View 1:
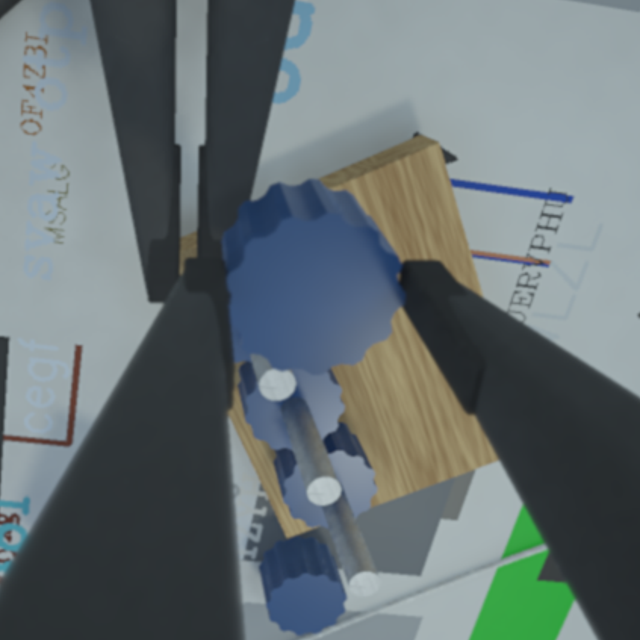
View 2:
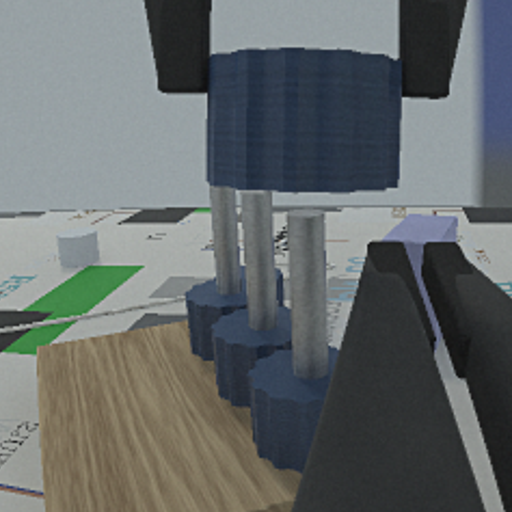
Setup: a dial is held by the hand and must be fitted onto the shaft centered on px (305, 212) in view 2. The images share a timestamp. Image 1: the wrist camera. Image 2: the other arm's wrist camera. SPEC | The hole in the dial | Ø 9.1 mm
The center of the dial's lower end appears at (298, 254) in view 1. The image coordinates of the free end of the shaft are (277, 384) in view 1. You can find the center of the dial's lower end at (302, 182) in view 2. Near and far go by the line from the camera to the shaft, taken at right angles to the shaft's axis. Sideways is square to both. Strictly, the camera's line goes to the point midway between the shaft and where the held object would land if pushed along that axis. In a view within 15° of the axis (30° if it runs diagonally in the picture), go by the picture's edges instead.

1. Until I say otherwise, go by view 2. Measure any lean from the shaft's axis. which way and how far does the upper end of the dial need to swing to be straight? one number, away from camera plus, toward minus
-4°
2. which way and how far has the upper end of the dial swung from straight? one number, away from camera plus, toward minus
+4°
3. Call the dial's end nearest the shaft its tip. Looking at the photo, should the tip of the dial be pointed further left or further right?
It should be pointed further right.
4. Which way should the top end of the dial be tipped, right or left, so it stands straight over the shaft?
It should be tipped left.
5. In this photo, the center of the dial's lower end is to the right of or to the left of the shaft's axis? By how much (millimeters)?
0 mm
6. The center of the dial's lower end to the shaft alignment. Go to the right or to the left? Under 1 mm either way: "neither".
neither
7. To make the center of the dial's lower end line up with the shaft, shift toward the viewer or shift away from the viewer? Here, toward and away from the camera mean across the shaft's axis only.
away
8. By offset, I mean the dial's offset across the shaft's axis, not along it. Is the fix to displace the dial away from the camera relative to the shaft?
Yes
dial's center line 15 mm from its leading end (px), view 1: (309, 285)
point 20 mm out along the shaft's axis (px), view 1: (292, 430)
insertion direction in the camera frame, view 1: [-0.04, -0.37, 0.93]
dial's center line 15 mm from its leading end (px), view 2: (304, 91)
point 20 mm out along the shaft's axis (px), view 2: (302, 125)
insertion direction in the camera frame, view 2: [0.04, 0.95, 0.30]
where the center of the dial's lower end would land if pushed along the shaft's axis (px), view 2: (305, 259)
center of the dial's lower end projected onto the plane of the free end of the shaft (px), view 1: (287, 235)
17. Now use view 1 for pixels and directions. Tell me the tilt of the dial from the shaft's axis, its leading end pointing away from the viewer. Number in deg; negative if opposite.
-2
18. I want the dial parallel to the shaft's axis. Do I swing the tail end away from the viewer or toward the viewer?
toward
